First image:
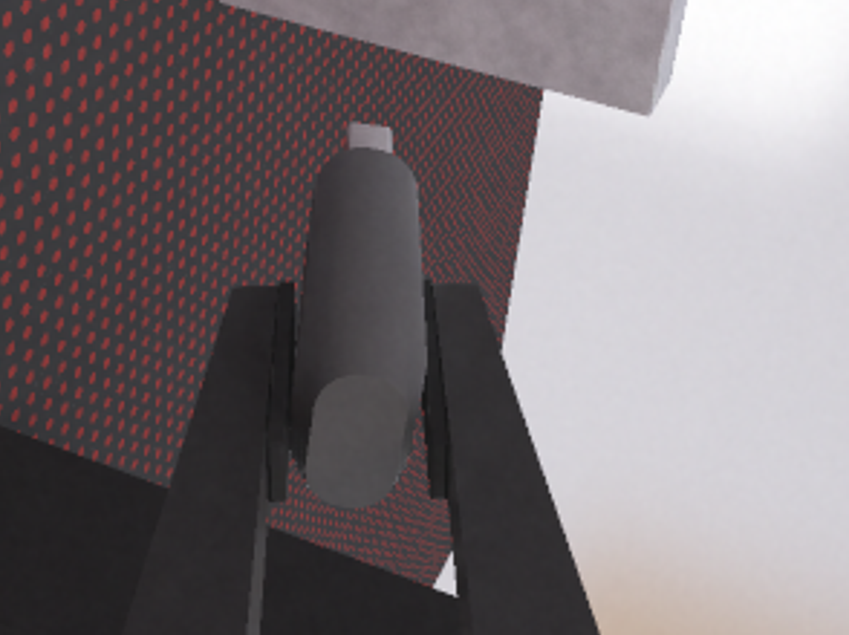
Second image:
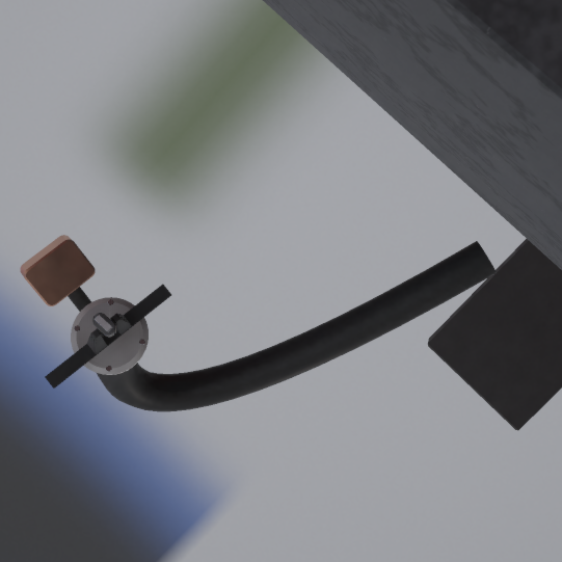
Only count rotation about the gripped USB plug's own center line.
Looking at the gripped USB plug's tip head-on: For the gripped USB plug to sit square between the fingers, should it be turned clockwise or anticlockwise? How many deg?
9° clockwise
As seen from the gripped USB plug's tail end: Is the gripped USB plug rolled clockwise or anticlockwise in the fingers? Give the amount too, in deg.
9° clockwise
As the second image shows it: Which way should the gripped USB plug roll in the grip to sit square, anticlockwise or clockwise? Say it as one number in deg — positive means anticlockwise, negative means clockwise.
-9
